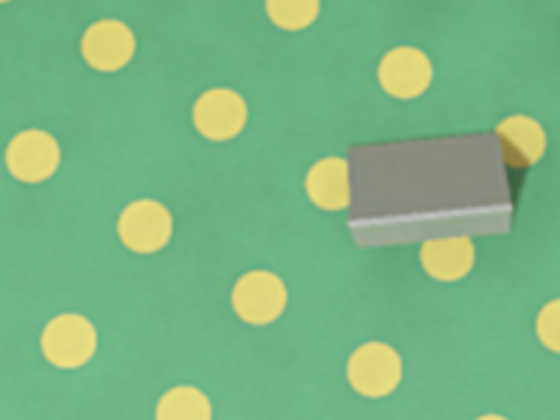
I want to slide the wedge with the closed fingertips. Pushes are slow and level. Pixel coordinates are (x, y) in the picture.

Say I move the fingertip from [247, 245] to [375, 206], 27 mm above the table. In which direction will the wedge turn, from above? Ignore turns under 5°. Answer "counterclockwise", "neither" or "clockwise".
neither

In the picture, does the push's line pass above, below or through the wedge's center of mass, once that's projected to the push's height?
Through it

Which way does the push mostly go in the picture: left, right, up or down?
right
